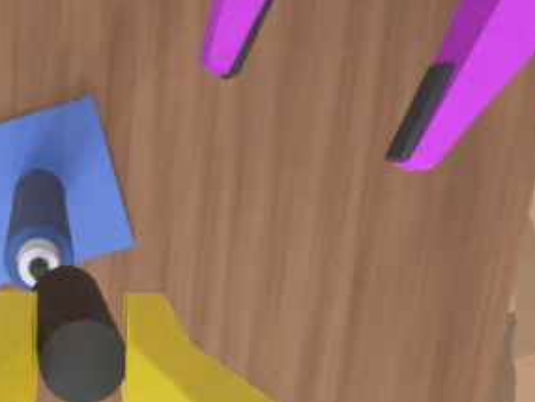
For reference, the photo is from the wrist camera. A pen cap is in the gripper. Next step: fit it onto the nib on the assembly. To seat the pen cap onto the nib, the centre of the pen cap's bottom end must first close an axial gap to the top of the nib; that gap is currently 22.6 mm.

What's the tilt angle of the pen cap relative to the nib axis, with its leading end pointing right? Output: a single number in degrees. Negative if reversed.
-3
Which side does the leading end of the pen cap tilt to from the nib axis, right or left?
left
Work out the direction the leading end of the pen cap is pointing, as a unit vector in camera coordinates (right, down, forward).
[-0.06, -0.28, 0.96]
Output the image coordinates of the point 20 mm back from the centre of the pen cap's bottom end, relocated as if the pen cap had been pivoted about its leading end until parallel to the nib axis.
(68,328)
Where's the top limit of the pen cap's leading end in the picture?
(65,265)
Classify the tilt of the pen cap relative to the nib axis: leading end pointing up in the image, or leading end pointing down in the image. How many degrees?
0 deg
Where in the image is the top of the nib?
(38,274)
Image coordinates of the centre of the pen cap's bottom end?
(65,300)
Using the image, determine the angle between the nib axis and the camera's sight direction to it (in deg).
13
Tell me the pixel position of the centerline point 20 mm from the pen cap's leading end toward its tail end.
(73,328)
